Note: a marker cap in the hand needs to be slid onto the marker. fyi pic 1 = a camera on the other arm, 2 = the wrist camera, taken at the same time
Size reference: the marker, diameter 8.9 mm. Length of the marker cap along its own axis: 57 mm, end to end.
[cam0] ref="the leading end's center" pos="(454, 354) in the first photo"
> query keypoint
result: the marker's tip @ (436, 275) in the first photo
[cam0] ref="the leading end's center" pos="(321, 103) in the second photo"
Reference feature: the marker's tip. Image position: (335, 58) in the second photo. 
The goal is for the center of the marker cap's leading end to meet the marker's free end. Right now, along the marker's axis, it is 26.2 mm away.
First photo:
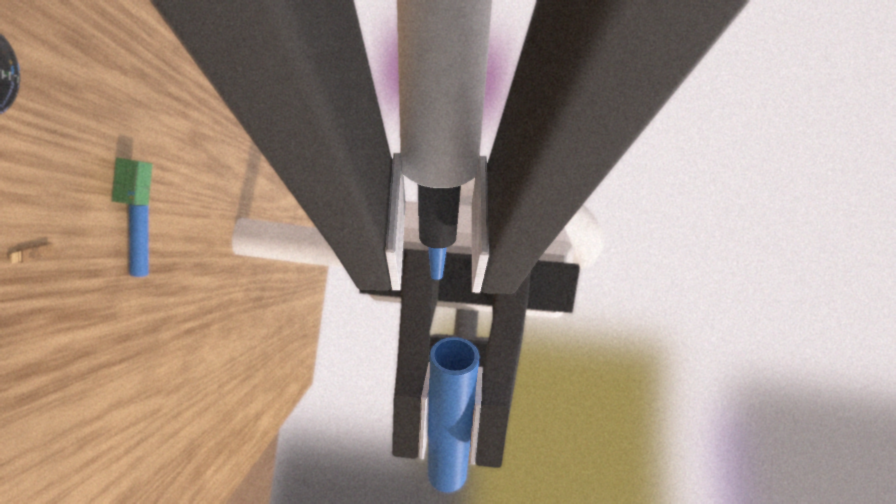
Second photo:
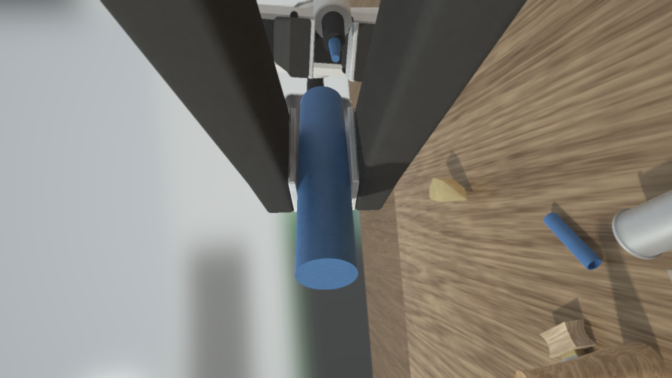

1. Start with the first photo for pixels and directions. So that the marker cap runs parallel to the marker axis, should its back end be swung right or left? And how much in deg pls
0 degrees
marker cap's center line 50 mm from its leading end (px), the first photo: (447, 461)
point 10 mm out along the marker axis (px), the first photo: (435, 308)
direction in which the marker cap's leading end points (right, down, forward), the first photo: [0.04, -0.79, -0.61]
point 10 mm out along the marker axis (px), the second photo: (336, 74)
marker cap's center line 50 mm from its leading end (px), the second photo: (325, 244)
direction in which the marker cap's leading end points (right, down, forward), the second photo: [-0.04, -0.75, 0.66]
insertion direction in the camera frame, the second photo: [-0.04, -0.75, 0.66]
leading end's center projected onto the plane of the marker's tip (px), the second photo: (320, 58)
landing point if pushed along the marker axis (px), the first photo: (459, 276)

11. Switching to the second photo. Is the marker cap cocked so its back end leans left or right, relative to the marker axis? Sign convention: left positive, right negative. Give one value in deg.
0
